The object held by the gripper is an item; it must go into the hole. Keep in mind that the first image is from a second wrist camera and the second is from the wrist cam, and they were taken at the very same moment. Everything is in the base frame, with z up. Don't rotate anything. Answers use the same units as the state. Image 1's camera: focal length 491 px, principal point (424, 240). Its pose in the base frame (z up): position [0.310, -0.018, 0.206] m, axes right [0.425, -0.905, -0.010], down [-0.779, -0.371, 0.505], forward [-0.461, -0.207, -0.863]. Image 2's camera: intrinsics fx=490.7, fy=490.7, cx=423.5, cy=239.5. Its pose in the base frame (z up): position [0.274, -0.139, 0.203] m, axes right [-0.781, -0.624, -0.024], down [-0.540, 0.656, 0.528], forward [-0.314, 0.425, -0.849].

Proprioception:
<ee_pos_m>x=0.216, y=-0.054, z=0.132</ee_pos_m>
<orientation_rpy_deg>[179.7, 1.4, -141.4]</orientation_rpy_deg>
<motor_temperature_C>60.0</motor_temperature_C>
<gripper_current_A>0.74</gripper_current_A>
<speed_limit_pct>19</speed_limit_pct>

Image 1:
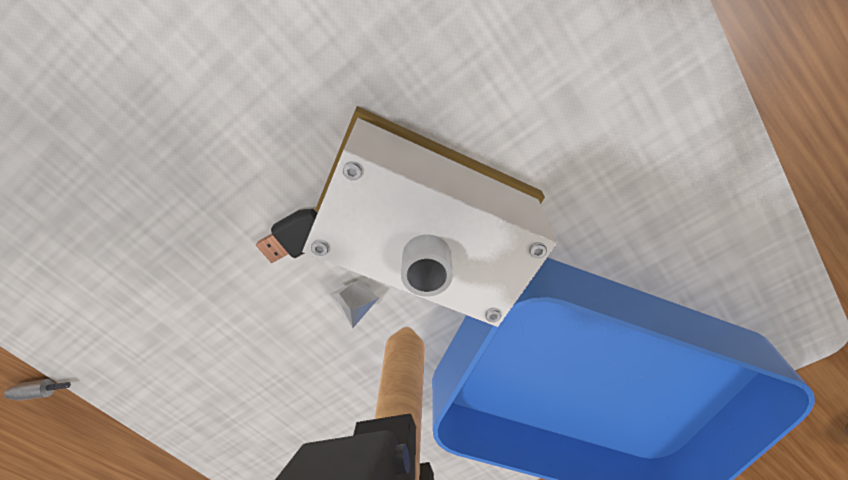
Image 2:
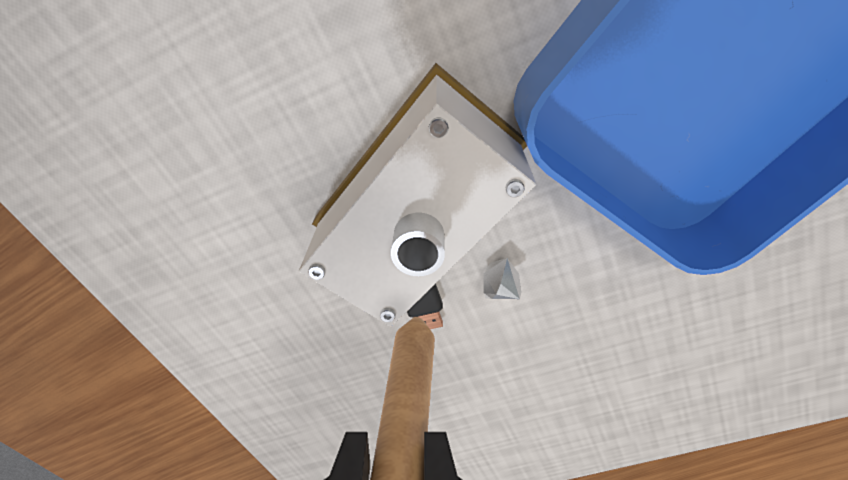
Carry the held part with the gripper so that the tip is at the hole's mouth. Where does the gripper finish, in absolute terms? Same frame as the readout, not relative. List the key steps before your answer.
Now at x=0.216, y=-0.054, z=0.132
Move by x=0.005, y=-0.005, z=-0.028
x: 0.216 + 0.005 = 0.221
y: -0.054 - 0.005 = -0.059
z: 0.132 - 0.028 = 0.104
Answer: x=0.221, y=-0.059, z=0.104

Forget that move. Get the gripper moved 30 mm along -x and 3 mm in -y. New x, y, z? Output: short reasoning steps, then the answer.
Now at x=0.216, y=-0.054, z=0.132
Move by x=-0.030, y=-0.003, z=0.000
x: 0.216 - 0.030 = 0.186
y: -0.054 - 0.003 = -0.057
z: 0.132 + 0.000 = 0.132
Answer: x=0.186, y=-0.057, z=0.132
